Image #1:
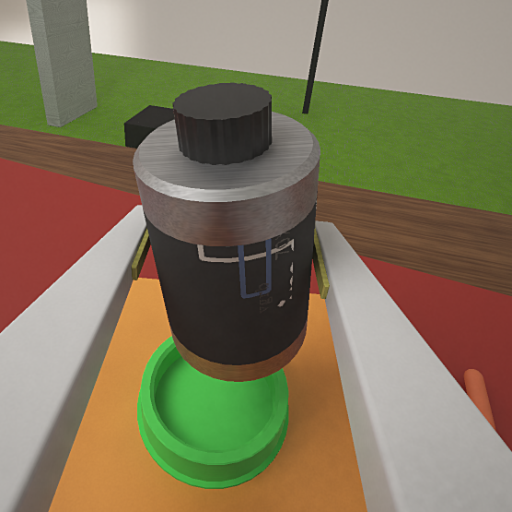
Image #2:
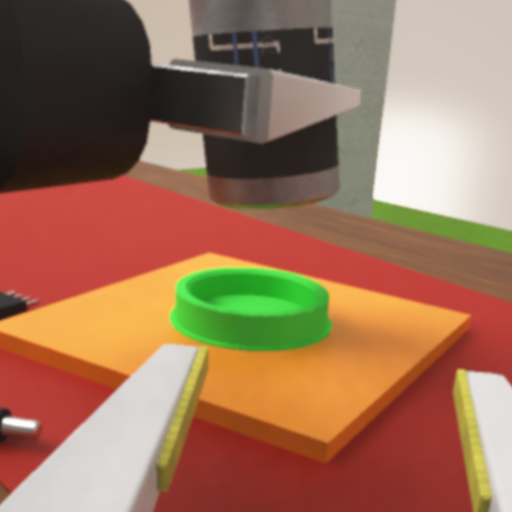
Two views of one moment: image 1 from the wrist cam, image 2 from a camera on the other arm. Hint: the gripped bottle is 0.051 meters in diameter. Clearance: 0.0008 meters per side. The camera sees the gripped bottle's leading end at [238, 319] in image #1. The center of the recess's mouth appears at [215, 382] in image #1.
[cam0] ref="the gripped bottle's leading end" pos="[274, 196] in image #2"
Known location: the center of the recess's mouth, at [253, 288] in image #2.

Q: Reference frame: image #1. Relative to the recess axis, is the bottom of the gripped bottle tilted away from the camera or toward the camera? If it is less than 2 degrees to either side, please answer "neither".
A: Away
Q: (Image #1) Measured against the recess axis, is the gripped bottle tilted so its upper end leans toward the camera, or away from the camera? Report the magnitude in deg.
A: Toward, 4 degrees
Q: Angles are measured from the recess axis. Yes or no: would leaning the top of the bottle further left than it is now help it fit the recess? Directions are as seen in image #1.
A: no
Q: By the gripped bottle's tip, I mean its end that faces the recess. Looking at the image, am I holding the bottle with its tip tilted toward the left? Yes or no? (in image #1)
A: No
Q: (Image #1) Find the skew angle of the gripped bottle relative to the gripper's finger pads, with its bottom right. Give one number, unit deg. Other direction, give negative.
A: 7
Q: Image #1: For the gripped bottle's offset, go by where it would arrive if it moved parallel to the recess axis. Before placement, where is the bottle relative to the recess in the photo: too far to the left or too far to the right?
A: It's too far to the right.
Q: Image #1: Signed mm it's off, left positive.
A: -6.8 mm
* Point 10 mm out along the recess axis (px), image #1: [216, 367]
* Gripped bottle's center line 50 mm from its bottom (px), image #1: [230, 216]
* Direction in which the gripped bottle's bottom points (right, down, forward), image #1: [0.07, 0.83, 0.55]
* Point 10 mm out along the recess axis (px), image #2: [255, 265]
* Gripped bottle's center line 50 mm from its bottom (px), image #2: [264, 62]
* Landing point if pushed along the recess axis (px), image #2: [268, 292]
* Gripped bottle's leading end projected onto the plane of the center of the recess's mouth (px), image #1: [230, 383]
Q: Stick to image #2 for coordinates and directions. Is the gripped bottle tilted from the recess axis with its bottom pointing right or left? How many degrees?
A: Right, 8 degrees
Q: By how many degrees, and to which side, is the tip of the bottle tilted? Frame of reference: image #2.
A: 8° to the right
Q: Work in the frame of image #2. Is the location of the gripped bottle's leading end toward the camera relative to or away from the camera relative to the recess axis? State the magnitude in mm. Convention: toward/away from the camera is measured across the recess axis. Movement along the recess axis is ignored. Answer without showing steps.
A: Toward, 3.2 mm
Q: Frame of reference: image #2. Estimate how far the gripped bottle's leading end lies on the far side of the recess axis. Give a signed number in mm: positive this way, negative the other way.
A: -3.2
